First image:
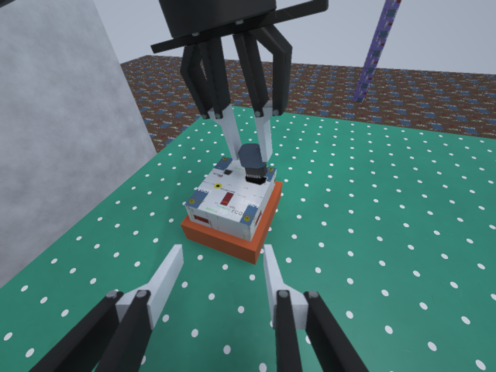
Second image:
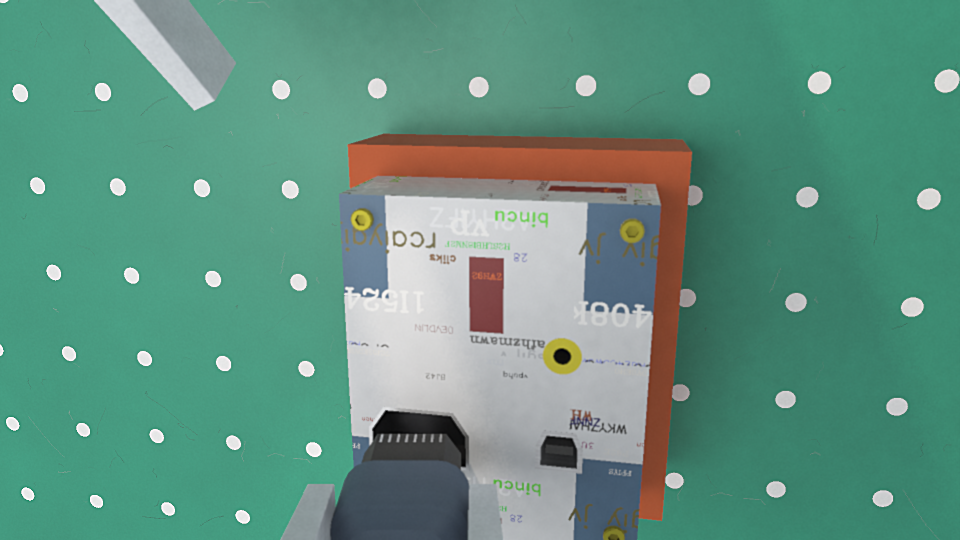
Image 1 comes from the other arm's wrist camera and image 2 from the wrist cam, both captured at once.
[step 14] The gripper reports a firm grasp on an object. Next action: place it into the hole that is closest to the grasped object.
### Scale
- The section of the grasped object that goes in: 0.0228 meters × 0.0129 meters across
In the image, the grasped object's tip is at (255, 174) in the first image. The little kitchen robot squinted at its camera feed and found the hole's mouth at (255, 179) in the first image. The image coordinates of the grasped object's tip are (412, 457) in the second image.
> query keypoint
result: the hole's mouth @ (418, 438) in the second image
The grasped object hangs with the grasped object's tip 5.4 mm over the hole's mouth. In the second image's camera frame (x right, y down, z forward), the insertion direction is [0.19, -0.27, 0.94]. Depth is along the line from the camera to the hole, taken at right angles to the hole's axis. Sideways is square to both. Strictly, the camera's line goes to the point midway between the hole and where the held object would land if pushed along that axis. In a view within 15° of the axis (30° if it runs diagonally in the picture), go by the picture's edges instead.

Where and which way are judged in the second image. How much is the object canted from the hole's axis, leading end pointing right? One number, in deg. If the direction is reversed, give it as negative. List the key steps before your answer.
Leading end at (412, 457)
20 mm back along its center line: (404, 508)
If it were straight, that would be at (386, 506)
The difference has a component of 16.2 px right
At about 4.75 px/mm, that's 16.2 / 4.75 = 3.4 mm
Its tail end leans asin(3.4 / 20) = 10° that way, so its leading end points left
Answer: -10

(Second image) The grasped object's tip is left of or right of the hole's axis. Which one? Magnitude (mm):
right, 1.0 mm
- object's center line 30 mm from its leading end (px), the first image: (250, 150)
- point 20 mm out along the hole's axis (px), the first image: (255, 165)
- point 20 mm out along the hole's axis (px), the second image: (393, 483)
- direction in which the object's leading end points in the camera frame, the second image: [0.00, -0.28, 0.96]
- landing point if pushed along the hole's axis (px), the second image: (418, 446)
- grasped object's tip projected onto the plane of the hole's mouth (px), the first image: (255, 177)
